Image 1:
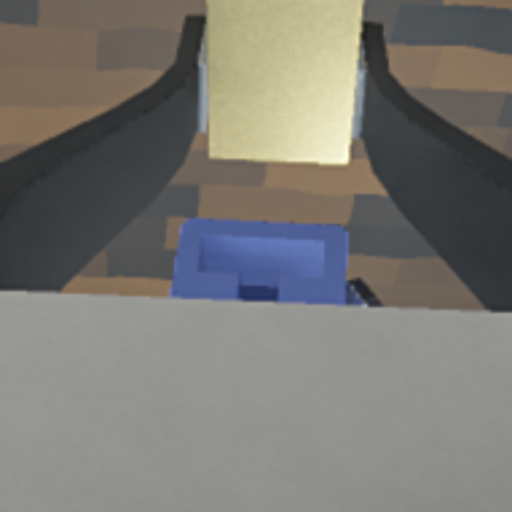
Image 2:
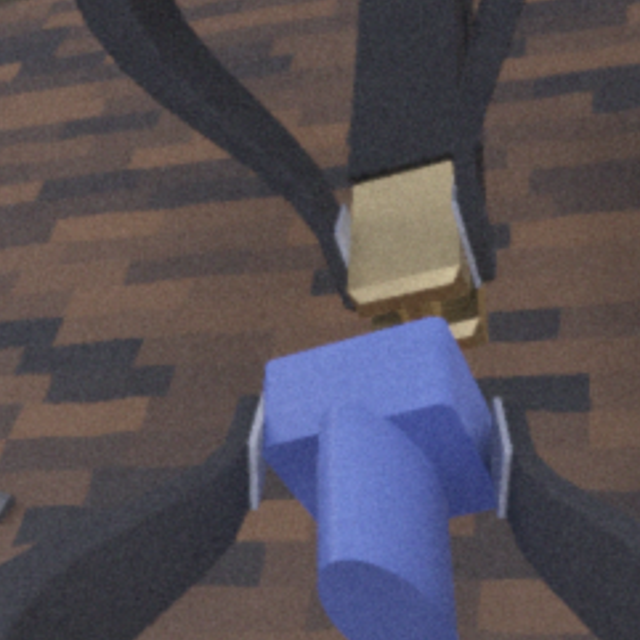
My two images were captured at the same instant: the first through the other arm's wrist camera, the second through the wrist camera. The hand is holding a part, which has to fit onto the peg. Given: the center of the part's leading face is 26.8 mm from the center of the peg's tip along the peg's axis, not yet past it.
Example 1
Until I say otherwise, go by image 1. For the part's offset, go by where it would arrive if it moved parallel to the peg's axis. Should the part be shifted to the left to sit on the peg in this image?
No
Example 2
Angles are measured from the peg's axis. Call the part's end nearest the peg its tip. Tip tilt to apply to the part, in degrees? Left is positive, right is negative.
-2°
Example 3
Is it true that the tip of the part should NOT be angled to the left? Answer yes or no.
yes
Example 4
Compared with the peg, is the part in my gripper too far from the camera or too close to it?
It's too close to the camera.
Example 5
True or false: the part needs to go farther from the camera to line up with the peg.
True
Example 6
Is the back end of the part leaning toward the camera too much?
No
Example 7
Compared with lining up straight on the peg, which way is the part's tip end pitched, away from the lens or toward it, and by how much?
Toward the lens, 4°
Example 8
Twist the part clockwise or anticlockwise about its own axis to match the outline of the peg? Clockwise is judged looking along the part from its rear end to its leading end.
clockwise
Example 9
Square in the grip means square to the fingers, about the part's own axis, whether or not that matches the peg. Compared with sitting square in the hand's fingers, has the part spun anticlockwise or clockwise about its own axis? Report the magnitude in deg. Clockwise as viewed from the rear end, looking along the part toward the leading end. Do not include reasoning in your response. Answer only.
anticlockwise, 21°
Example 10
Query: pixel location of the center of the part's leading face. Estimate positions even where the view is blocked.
[258, 289]
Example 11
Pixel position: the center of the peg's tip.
[279, 123]
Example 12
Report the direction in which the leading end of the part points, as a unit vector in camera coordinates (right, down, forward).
[-0.01, -0.75, -0.66]
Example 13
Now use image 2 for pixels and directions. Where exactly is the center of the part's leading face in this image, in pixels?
[383, 394]
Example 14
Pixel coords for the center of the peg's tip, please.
[419, 326]
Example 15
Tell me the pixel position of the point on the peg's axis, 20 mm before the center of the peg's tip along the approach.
[419, 406]
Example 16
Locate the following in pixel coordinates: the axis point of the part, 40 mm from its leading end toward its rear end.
[392, 615]
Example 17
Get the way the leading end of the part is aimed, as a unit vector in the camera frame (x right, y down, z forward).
[-0.02, -0.81, 0.59]
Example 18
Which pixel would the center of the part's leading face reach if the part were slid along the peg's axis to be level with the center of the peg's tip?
[386, 282]
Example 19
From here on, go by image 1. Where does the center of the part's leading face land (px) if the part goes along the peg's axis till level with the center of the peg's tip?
[261, 176]
